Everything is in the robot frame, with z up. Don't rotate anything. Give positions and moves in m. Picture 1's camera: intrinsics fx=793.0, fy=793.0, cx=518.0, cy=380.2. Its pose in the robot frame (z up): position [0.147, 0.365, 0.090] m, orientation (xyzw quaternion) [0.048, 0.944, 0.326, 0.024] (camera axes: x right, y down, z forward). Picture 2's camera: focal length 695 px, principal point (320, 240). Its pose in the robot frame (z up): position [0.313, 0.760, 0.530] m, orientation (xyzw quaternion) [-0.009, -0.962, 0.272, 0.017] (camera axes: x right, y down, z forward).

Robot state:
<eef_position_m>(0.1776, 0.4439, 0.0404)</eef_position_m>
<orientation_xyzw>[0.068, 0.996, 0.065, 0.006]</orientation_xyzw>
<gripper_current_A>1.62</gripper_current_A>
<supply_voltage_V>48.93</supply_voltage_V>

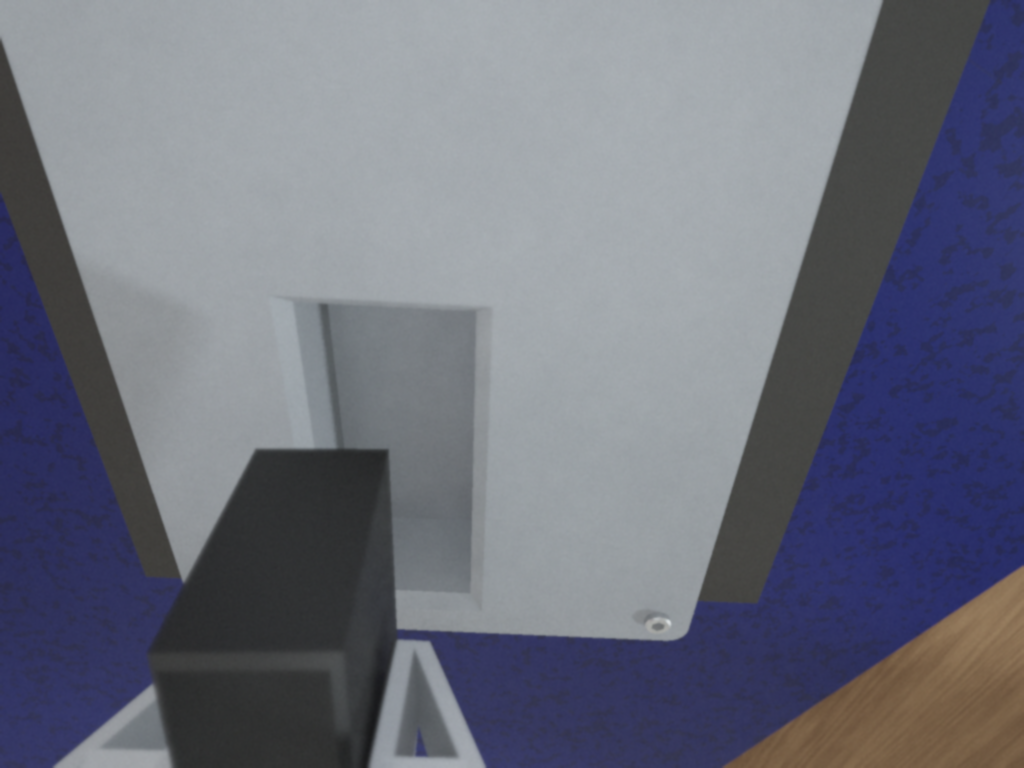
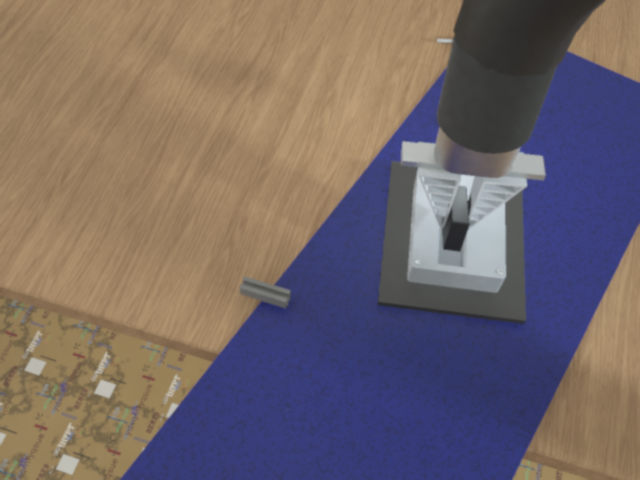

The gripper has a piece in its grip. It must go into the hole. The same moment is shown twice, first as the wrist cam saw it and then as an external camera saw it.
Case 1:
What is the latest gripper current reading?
1.62 A
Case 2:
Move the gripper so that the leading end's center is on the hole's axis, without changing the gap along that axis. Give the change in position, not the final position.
(-0.0056, -0.0048, 0.0000)
